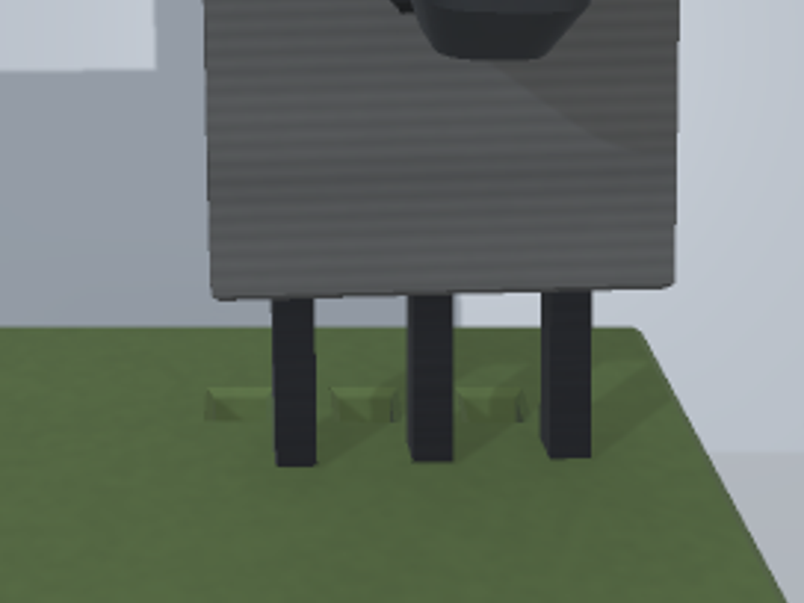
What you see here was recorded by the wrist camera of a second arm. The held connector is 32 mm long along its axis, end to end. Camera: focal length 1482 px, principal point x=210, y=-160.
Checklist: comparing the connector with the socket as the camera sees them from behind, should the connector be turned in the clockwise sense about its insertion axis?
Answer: Yes
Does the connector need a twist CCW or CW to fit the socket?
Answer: It needs a 3° twist CW.
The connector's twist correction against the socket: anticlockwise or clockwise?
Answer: The twist correction is clockwise.
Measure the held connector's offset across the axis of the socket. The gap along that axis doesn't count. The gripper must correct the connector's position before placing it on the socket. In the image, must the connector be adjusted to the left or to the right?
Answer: To the left
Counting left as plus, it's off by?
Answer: -2 mm
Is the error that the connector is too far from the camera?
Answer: No
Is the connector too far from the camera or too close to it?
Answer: Too close to the camera, by 4 mm.
